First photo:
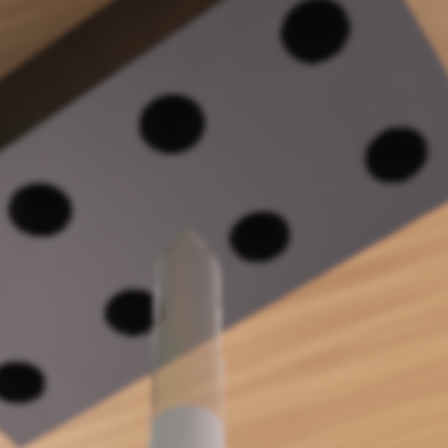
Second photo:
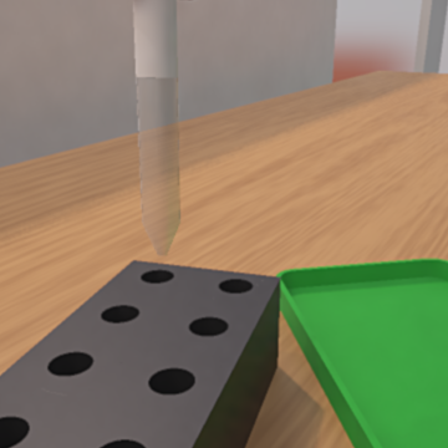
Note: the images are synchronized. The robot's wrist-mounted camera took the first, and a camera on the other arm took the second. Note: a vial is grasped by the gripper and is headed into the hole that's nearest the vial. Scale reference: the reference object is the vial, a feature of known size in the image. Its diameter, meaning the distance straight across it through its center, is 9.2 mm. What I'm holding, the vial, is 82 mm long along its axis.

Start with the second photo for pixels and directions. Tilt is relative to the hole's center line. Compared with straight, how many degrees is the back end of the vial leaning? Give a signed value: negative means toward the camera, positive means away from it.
+5.6°
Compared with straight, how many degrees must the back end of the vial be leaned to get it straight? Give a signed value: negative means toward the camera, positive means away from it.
-5.6°
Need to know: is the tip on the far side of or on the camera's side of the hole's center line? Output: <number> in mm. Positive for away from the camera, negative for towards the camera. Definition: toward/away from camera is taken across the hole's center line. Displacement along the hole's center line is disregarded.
+0.6
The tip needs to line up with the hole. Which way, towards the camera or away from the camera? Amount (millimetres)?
Towards, 0.6 mm
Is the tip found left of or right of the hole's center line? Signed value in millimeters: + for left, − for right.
+0.5
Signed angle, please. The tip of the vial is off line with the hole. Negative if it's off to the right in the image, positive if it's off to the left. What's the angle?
1.8°
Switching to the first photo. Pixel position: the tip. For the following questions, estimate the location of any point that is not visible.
(187, 234)
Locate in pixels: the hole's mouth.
(172, 124)
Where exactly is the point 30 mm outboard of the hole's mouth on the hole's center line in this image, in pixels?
(183, 207)
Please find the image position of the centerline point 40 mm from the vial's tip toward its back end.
(186, 424)
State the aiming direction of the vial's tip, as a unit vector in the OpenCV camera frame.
[0.01, -0.60, 0.80]
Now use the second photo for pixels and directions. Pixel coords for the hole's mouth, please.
(171, 381)
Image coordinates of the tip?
(162, 254)
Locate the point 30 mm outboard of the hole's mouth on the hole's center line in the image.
(165, 281)
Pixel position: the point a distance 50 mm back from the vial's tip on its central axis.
(155, 35)
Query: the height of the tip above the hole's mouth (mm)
36.9 mm
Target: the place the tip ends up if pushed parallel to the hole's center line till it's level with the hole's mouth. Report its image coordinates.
(170, 379)
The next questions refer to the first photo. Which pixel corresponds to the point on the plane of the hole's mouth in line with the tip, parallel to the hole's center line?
(172, 128)
